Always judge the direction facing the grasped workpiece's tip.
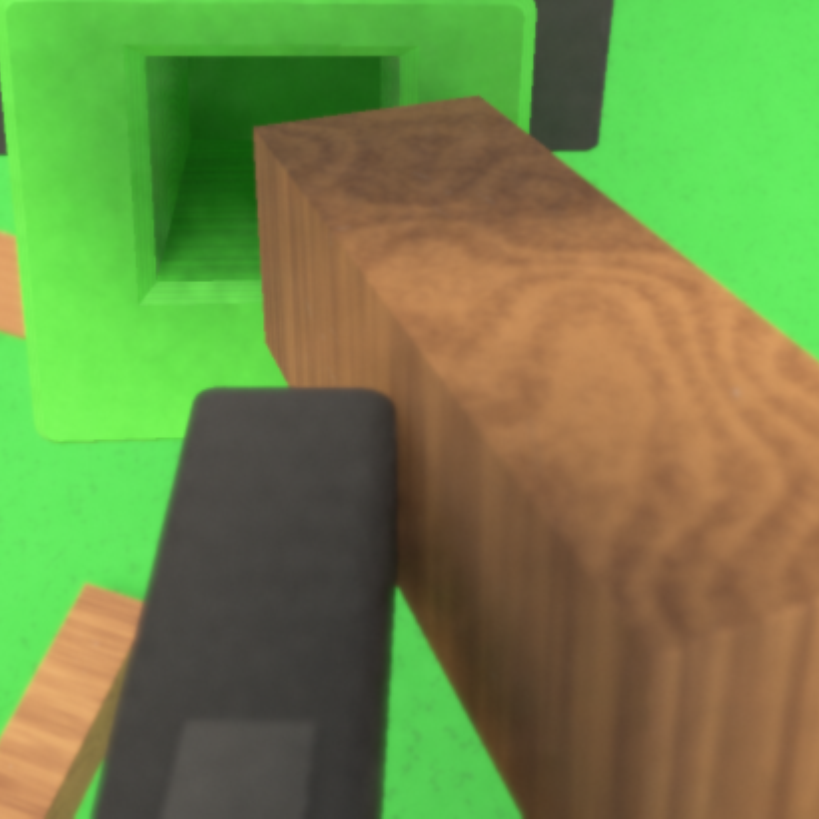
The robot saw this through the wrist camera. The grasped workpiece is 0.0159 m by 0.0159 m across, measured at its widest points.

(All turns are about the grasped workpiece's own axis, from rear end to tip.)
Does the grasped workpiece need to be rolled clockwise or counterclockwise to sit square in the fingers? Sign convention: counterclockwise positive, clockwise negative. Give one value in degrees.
0
